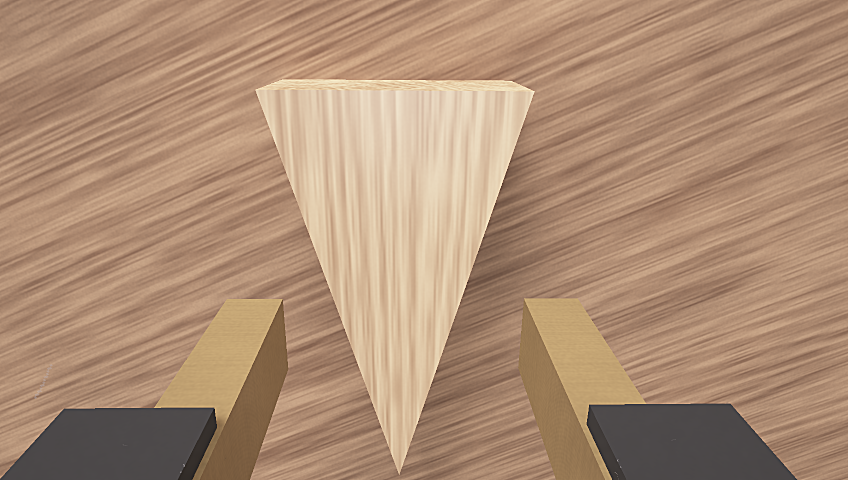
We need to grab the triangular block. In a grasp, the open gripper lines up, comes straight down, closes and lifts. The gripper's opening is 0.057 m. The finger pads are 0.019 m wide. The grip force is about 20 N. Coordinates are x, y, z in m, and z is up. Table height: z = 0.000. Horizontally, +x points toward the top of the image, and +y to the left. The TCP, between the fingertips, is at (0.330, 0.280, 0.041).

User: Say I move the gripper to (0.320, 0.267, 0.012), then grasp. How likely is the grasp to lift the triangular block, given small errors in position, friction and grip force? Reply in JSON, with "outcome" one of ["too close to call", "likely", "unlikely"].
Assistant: {"outcome": "too close to call"}

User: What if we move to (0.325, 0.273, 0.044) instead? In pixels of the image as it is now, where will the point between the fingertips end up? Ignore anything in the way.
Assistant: (435, 353)

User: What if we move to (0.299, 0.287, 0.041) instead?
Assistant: (381, 436)

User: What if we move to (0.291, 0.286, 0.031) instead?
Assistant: (386, 437)
